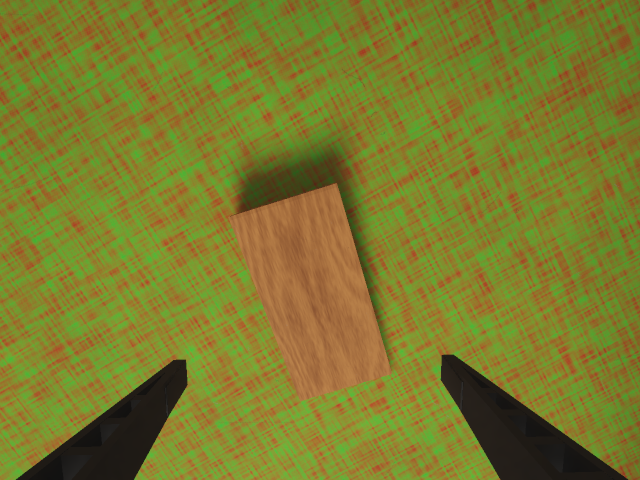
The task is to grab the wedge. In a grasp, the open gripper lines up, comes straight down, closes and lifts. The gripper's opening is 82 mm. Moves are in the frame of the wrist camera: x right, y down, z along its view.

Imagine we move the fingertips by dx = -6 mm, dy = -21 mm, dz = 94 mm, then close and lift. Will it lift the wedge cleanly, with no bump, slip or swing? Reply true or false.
true
